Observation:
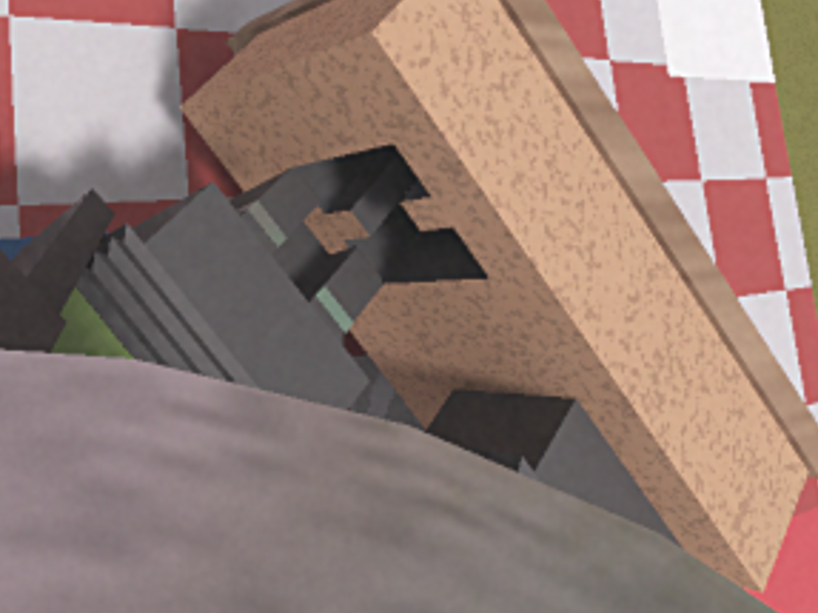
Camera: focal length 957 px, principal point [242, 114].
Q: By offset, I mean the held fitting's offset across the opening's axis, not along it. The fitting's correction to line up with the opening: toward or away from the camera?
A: Toward
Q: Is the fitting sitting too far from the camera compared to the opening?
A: Yes
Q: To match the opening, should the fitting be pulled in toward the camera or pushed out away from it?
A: Pulled in
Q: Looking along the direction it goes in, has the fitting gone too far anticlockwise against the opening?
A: Yes
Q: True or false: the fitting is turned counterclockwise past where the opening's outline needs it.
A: True
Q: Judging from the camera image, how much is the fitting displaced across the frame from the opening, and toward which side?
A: 6.3 mm toward the left
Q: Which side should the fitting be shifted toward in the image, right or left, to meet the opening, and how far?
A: Right, 6.3 mm
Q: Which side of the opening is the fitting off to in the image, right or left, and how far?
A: Left, 6.3 mm
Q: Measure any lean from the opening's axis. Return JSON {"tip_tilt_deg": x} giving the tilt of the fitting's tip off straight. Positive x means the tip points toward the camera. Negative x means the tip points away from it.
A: {"tip_tilt_deg": -6.6}
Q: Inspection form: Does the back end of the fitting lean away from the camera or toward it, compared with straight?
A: The back end leans 6.6° toward the camera.
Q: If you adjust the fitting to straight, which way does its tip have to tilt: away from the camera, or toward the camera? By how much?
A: Toward the camera, 6.6 degrees
